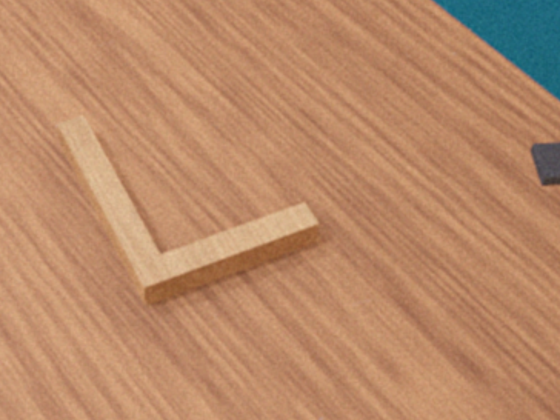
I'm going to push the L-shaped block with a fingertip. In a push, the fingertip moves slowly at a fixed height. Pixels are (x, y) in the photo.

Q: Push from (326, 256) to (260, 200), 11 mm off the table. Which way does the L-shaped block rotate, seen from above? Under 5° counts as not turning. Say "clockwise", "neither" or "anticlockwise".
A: anticlockwise
